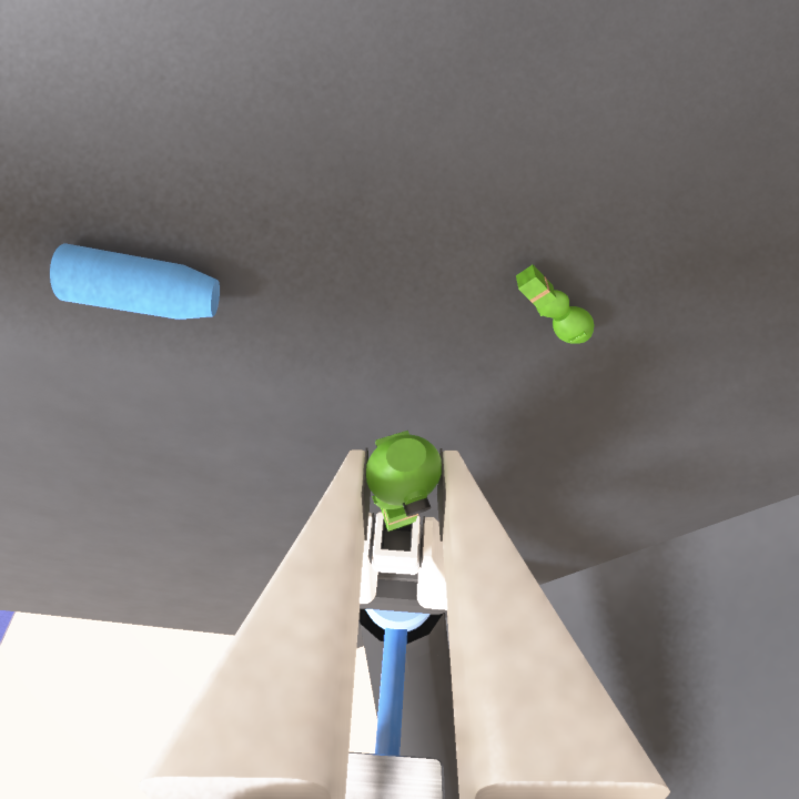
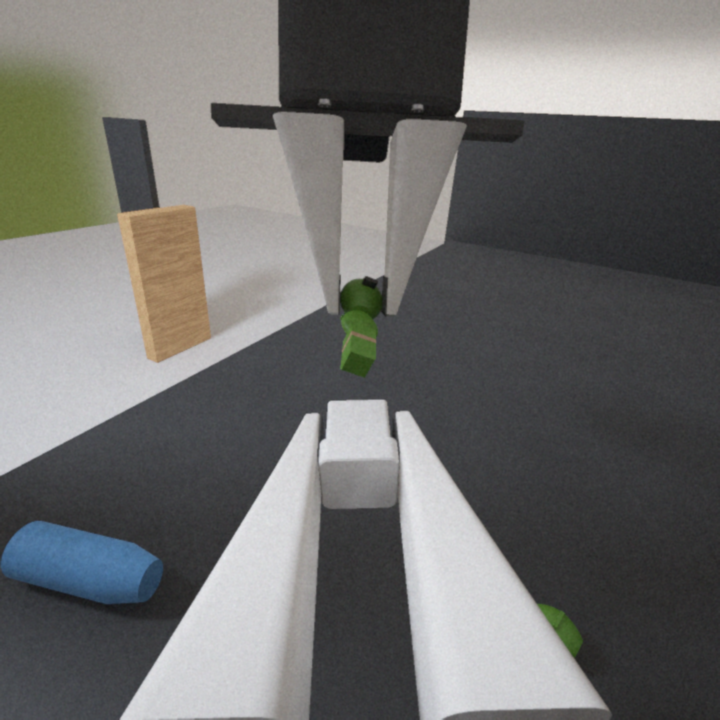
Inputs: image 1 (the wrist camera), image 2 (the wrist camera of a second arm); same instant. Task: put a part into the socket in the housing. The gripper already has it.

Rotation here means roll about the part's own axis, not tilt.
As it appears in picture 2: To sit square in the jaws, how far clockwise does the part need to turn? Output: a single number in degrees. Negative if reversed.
-20

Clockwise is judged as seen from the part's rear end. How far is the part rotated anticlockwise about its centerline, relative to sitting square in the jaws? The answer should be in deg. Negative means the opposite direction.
20

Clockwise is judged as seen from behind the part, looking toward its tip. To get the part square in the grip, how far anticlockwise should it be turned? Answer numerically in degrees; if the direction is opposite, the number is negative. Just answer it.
-20

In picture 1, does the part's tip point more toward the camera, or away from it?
away
